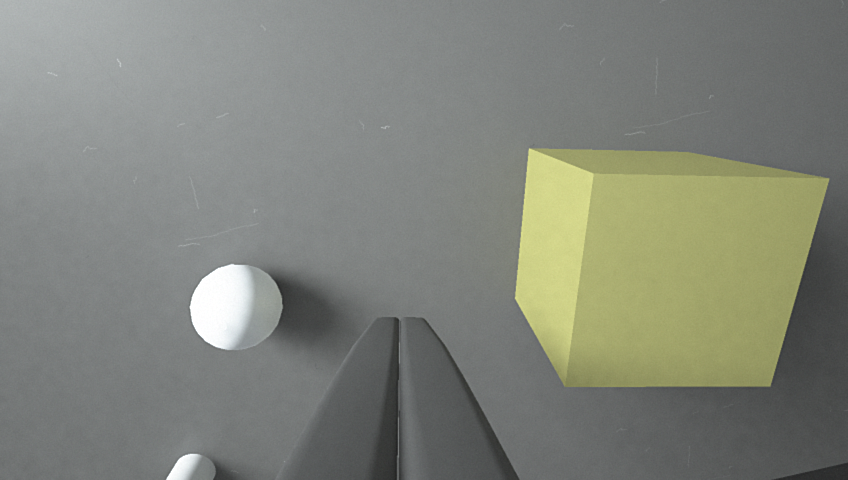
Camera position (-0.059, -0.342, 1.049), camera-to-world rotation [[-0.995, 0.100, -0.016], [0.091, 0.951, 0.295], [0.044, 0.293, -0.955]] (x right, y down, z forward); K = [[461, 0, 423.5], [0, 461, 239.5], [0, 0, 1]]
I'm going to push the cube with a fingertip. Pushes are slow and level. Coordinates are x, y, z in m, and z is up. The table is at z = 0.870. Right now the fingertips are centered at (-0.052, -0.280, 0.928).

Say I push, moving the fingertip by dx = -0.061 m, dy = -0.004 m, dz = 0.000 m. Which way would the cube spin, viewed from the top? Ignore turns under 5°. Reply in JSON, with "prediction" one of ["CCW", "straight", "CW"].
{"prediction": "straight"}
